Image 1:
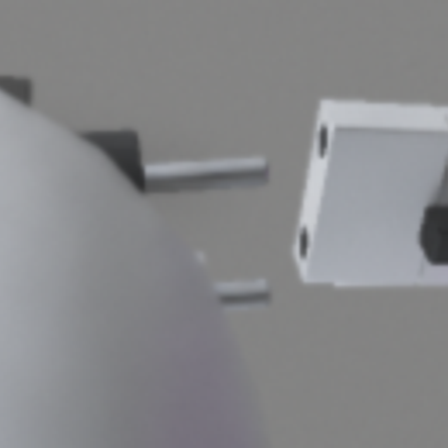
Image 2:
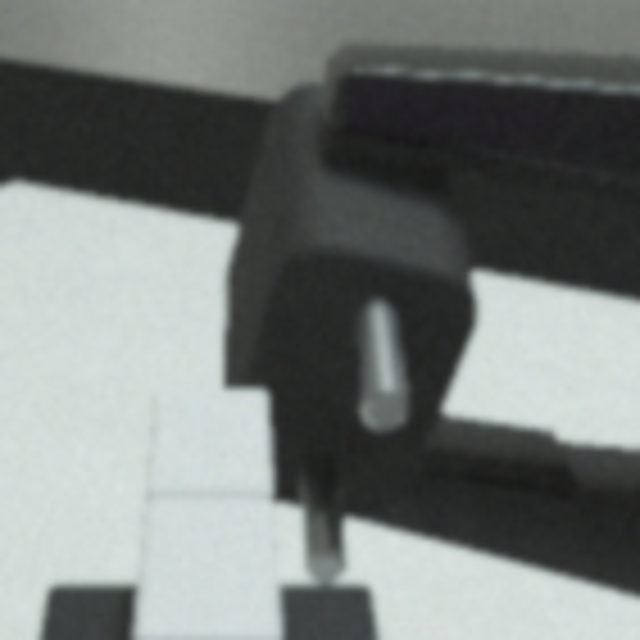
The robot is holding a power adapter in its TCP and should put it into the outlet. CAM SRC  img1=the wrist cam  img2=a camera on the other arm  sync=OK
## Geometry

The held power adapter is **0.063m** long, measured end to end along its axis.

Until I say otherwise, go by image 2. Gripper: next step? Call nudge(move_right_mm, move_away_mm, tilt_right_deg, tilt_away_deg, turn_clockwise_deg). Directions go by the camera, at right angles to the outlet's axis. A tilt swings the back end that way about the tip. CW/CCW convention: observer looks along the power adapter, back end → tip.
nudge(-13.9, -1.7, -1, 7, 15)

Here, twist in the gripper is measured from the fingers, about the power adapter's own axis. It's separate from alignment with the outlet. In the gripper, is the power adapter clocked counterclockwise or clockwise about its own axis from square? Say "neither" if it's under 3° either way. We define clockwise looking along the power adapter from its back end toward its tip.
Counterclockwise

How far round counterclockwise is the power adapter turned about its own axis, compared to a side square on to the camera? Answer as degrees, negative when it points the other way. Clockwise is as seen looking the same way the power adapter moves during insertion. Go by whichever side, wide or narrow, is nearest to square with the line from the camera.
+21.8
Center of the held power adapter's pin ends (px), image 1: (268, 233)
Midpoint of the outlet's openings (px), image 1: (313, 193)
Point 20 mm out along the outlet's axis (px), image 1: (191, 187)
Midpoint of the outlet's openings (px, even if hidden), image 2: (210, 536)
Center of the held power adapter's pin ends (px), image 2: (354, 493)
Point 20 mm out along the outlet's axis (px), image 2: (211, 442)
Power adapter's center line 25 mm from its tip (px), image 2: (343, 363)
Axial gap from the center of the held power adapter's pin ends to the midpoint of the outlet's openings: 9.6 mm
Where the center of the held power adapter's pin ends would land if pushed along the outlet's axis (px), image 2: (362, 541)
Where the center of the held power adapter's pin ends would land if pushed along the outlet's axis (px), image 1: (330, 235)

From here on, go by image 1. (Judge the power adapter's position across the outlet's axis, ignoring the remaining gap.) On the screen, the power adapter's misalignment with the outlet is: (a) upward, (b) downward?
(b) downward

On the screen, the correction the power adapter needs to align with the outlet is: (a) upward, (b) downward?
(a) upward
